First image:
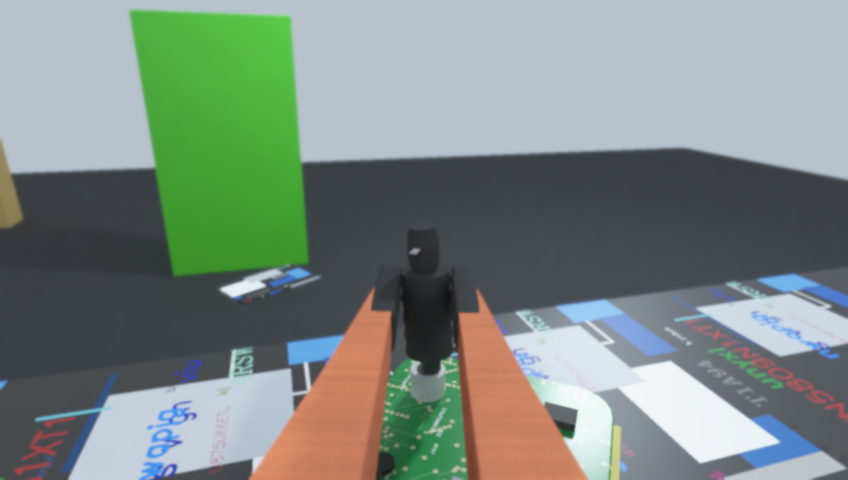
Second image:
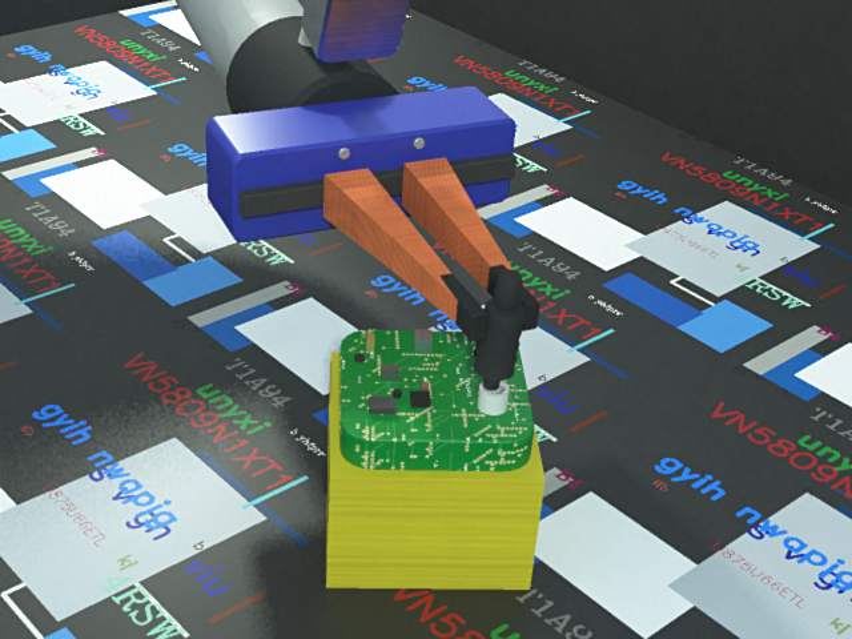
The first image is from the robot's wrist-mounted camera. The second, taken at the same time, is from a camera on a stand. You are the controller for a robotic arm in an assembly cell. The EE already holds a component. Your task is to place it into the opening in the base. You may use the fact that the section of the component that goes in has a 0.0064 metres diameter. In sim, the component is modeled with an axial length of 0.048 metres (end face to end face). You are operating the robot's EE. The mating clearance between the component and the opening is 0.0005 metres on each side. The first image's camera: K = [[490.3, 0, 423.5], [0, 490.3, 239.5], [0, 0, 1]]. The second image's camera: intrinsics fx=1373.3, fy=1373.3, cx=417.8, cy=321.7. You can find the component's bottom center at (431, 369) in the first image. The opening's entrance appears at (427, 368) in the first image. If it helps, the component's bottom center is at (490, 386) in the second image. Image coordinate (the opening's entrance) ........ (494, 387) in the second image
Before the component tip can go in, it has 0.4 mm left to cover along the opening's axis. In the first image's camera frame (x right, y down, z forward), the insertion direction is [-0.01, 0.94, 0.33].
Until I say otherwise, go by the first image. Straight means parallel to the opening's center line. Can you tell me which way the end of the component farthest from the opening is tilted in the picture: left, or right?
Left
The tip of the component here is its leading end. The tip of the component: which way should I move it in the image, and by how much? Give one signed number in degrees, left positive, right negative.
4°
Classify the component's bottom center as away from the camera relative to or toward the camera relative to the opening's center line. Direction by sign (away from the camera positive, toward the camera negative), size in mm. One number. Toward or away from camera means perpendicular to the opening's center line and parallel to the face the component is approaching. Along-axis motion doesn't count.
-1.0
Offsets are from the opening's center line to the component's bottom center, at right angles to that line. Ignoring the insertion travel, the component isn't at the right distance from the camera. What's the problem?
It's too close to the camera.
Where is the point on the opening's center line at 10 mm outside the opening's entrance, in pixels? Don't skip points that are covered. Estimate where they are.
(428, 341)
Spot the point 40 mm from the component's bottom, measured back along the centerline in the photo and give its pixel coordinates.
(423, 251)
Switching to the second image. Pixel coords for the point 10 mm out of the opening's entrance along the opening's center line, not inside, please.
(496, 365)
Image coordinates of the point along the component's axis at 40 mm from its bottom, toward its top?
(507, 293)
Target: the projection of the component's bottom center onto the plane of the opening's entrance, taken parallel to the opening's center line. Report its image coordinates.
(490, 386)
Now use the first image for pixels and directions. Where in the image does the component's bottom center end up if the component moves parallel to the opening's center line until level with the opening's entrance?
(431, 370)
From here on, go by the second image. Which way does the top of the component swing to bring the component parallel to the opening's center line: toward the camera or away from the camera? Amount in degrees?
toward, 2°
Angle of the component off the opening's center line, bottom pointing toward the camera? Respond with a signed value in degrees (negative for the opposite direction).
2
